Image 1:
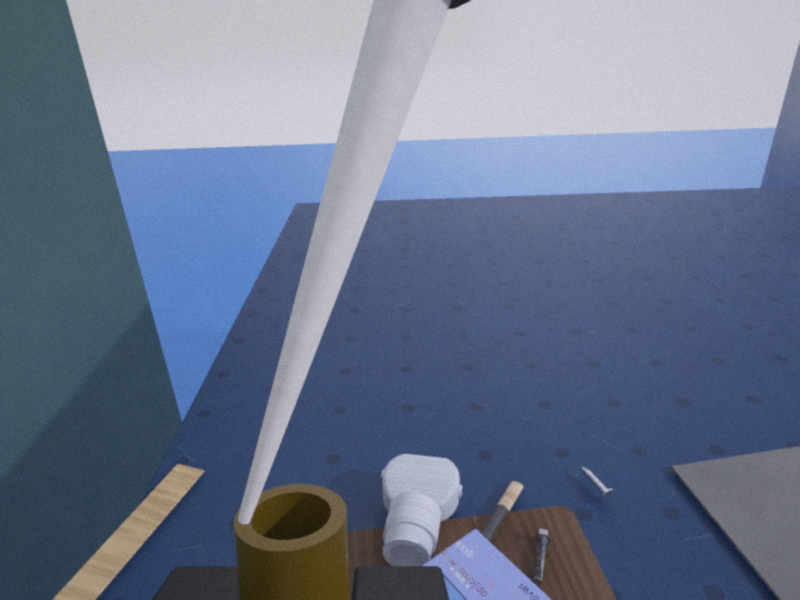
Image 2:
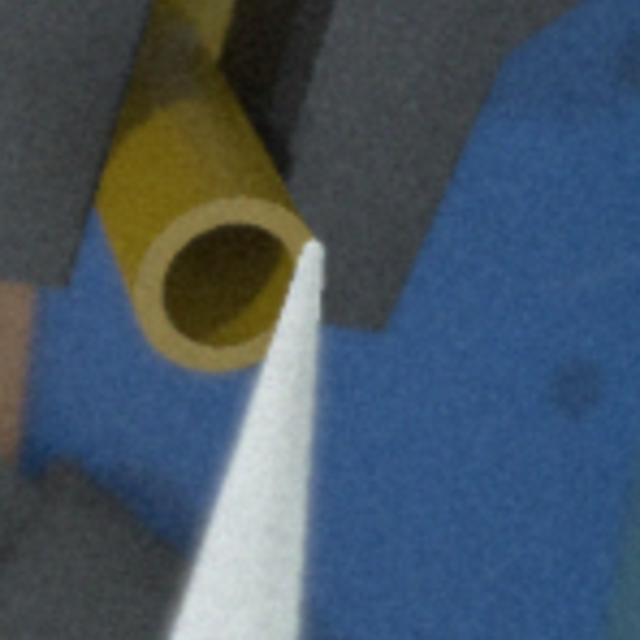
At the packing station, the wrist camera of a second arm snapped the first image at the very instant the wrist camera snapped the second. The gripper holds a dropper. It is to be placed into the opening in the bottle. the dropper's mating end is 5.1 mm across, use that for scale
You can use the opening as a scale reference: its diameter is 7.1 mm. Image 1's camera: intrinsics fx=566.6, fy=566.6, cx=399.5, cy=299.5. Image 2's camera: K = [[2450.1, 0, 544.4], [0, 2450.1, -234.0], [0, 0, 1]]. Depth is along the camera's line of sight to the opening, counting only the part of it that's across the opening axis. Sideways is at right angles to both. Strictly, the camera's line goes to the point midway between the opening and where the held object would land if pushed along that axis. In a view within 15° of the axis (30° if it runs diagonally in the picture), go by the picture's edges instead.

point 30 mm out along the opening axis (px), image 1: (273, 169)

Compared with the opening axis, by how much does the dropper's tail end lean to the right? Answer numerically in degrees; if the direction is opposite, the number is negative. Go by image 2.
-15

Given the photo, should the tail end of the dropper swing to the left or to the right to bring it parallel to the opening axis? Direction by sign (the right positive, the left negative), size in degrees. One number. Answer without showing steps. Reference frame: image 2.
15
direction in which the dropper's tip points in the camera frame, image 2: [-0.01, -0.20, 0.98]
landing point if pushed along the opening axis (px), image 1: (245, 538)
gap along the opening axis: 0.18 cm
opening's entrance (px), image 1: (291, 514)
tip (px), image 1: (243, 520)
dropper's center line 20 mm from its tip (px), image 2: (277, 432)
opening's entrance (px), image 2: (229, 285)

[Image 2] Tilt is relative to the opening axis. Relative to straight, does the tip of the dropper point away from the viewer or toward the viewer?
away

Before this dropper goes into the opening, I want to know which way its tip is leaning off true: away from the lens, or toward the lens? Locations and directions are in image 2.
Away from the lens
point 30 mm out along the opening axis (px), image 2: (388, 623)

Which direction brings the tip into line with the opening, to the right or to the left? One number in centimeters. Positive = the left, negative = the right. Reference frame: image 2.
0.46
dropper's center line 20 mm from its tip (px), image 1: (316, 296)
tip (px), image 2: (313, 249)
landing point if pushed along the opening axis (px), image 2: (305, 234)

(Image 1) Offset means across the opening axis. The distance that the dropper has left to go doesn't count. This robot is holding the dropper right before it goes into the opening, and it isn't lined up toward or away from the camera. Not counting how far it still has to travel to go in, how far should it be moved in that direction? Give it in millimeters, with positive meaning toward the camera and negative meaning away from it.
-2.5 mm

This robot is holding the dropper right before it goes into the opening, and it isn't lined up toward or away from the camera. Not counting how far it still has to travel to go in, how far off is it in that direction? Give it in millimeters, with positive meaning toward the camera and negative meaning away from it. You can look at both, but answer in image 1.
+2.5 mm

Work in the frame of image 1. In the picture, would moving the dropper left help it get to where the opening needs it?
No

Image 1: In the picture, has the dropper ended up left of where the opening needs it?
Yes

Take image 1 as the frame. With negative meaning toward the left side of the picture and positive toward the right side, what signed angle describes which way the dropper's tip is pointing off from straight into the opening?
-19°

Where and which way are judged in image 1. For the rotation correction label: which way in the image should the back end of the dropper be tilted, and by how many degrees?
Left, 19°
